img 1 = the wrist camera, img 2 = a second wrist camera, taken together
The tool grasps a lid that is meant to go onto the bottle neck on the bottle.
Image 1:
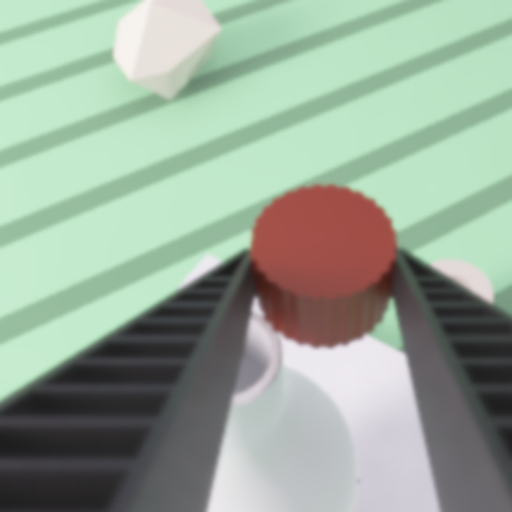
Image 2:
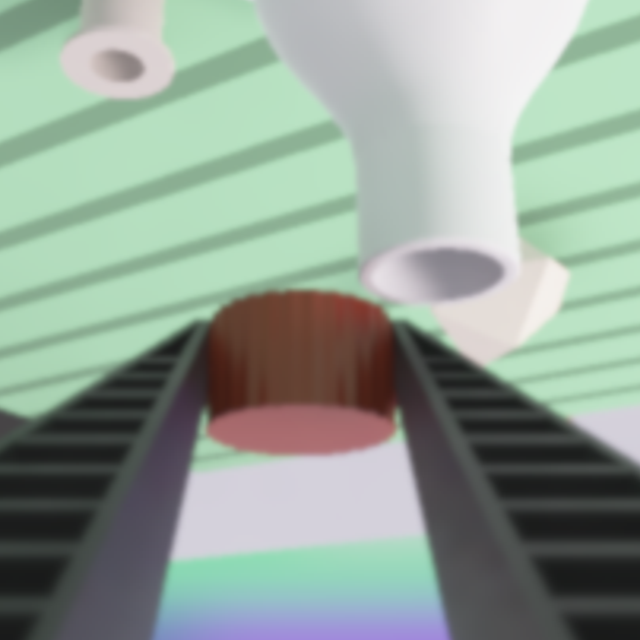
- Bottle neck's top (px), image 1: (224, 353)
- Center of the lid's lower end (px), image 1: (323, 290)
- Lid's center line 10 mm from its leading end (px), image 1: (323, 261)
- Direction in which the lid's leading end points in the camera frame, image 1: [0.00, 0.66, 0.75]
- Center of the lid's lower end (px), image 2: (301, 324)
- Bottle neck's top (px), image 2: (438, 276)
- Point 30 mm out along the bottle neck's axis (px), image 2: (451, 483)
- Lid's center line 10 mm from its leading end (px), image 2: (301, 385)
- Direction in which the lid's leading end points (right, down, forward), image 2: [0.00, -0.91, 0.42]
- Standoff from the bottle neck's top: 1.9 mm
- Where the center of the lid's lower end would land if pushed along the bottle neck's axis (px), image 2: (301, 313)
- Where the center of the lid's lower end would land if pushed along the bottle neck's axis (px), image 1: (323, 295)
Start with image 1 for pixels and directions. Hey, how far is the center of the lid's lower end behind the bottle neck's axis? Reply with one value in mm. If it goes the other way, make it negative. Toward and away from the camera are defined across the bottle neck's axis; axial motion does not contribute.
11.7
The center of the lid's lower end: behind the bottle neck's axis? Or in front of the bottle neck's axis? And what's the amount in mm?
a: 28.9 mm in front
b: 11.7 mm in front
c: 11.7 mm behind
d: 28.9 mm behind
c
